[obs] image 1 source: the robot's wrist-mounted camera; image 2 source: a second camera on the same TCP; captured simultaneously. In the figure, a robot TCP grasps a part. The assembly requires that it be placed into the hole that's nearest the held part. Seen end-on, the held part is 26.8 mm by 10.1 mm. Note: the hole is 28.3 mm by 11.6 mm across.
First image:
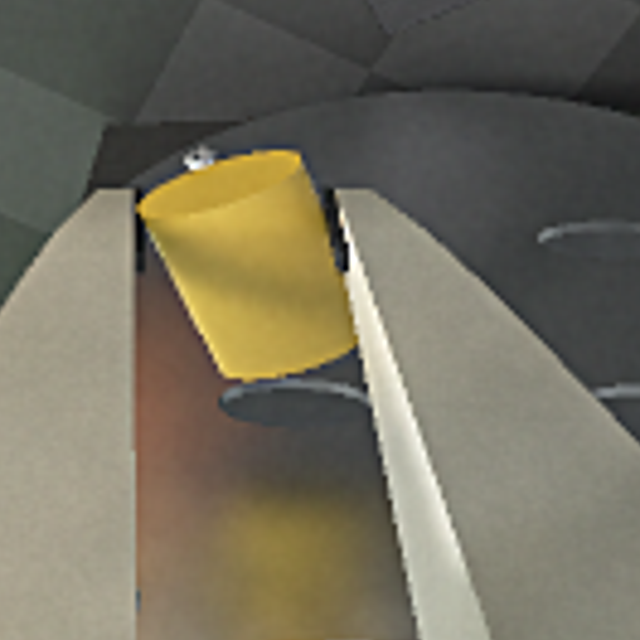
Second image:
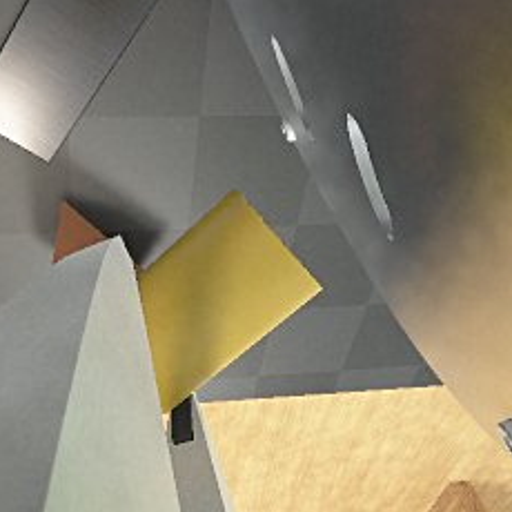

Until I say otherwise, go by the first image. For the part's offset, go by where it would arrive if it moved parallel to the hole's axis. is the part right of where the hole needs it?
yes
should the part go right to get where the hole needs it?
no
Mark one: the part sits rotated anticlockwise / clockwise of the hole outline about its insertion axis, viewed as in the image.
anticlockwise
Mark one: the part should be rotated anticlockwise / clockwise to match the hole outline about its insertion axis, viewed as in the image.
clockwise
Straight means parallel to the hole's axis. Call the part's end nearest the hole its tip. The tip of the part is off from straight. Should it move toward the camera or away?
toward
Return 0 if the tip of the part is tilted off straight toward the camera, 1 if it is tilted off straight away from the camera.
1
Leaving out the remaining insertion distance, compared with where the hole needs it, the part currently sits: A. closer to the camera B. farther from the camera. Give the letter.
A
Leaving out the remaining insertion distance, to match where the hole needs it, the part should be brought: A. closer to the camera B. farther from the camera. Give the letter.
B
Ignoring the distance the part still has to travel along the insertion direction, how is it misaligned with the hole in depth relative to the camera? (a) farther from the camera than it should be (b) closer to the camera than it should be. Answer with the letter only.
b
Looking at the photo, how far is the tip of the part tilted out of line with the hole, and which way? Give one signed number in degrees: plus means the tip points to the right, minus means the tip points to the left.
13°
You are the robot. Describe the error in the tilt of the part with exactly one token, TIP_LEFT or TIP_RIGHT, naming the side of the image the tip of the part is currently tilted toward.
TIP_RIGHT
